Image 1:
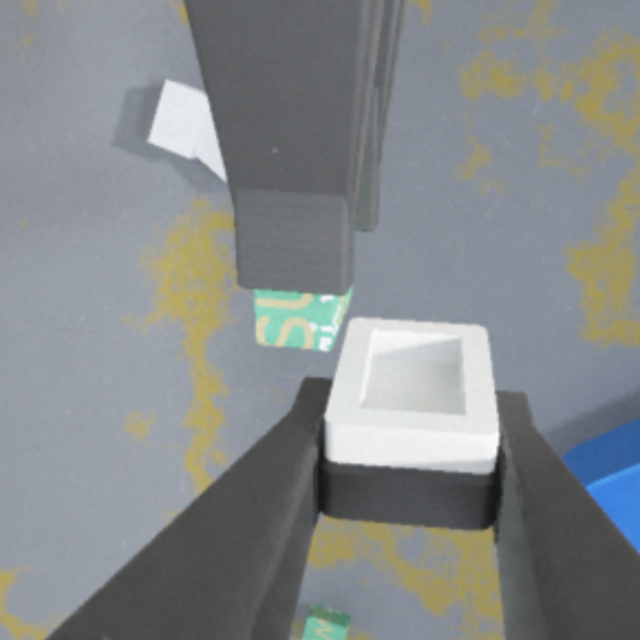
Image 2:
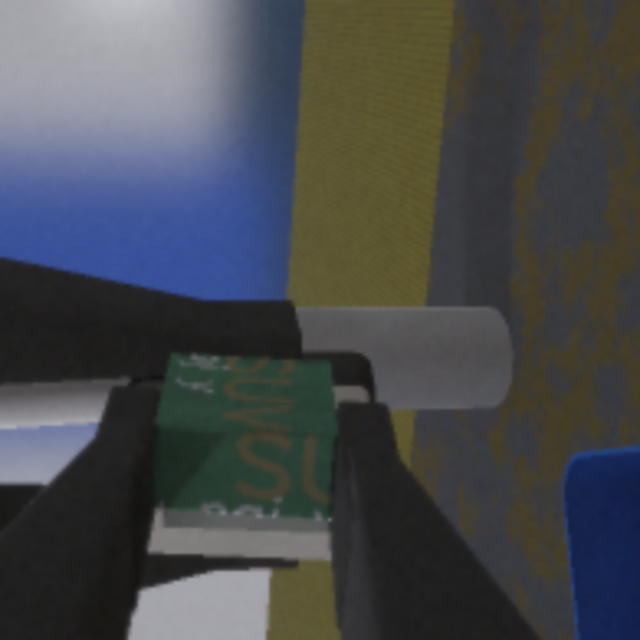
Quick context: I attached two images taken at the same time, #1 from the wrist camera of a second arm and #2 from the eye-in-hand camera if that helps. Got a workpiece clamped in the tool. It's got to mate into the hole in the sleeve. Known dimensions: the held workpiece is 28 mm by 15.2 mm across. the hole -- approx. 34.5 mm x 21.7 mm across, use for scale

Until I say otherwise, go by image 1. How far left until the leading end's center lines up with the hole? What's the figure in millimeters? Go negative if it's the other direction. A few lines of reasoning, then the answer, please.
Leading end at [308, 319], hole at [414, 368]
Gap along the axis ≈ 10.3 mm
Pushed straight in, it lands at [308, 360]
Its miss has a component of 106.6 px left
Scale that way ≈ 4.47 px/mm
Offset = 106.6 / 4.47 = 23.8 mm
=> -23.8

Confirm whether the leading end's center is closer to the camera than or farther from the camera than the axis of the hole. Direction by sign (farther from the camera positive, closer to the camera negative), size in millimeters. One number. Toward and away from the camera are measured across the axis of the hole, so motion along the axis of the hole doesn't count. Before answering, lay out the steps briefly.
Image 1: leading end at [308, 319], hole at [414, 368]
Image 2: leading end at [248, 395], hole at [248, 482]
Let g be the gap along the axis, d the offset away from image 1's camera, and s the offset to the right in image 1
s ≈ -23.9 mm
In image 1 it looks 9.1 mm out along the axis: 0.86 g + 0.5 d + 0.04 s = 9.1
In image 2 it looks -1.1 mm across the axis (right is positive): 0.99 d + 0.15 s = -1.1
Solving: g = 10.2 mm, d = 2.5 mm
=> 2.5

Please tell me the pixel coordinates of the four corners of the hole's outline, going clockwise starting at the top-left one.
[372, 330], [461, 336], [466, 415], [358, 407]

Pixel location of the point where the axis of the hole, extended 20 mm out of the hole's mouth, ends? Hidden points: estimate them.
[420, 286]

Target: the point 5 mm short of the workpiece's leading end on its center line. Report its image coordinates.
[307, 298]

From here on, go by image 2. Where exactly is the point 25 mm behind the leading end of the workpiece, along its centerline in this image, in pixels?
[244, 465]

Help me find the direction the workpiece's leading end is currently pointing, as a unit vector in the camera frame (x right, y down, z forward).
[0.10, -0.34, 0.93]

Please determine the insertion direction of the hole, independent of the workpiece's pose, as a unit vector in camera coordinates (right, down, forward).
[0.11, -0.34, 0.93]

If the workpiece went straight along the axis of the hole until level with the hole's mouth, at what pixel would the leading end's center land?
[250, 370]

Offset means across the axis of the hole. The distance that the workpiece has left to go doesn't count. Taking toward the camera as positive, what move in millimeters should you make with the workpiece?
-24.0 mm

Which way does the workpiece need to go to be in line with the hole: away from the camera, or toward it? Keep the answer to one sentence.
It needs to go away from the camera.
